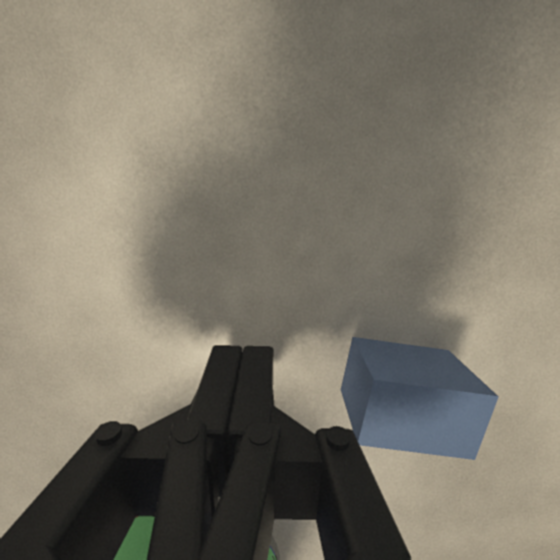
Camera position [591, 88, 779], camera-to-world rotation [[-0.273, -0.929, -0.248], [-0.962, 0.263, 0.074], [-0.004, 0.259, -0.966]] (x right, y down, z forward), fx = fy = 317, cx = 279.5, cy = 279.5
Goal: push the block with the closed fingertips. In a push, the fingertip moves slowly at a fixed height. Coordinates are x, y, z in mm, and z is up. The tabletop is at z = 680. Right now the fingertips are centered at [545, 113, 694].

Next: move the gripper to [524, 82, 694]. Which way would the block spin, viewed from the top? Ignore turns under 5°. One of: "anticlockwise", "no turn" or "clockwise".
anticlockwise

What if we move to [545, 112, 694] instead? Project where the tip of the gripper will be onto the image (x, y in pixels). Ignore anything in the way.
[246, 372]

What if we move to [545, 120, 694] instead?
[221, 378]
